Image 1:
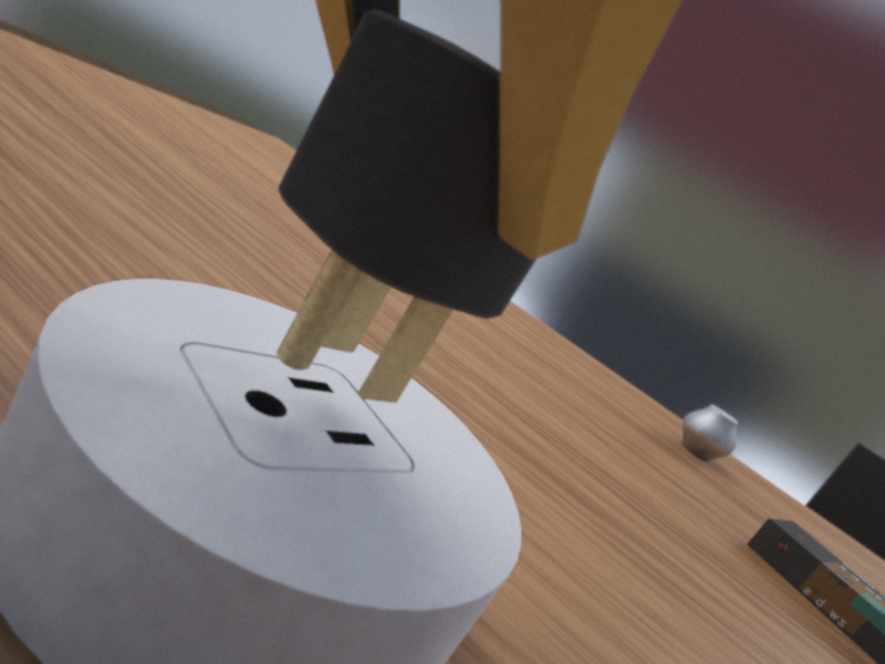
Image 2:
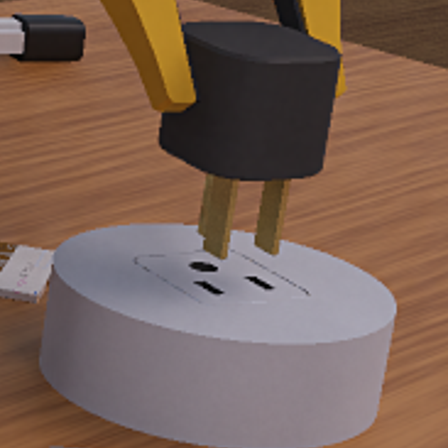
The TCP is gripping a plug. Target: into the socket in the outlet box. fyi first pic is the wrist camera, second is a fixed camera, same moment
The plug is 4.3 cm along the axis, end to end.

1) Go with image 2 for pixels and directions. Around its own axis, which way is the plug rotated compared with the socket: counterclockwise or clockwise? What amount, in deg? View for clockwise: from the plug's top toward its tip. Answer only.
0°
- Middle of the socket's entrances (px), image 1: [301, 407]
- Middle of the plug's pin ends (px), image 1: [326, 368]
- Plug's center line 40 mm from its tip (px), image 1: [476, 103]
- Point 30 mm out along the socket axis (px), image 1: [406, 222]
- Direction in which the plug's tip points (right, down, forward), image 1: [-0.51, 0.83, 0.25]
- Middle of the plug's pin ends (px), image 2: [225, 244]
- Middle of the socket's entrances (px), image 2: [220, 276]
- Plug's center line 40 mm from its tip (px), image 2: [256, 52]
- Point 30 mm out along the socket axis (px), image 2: [242, 135]
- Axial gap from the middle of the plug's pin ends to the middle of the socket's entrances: 7 mm
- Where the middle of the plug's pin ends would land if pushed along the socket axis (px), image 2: [220, 277]
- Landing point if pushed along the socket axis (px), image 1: [303, 408]
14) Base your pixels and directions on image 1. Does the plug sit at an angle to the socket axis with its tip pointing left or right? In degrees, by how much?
0°
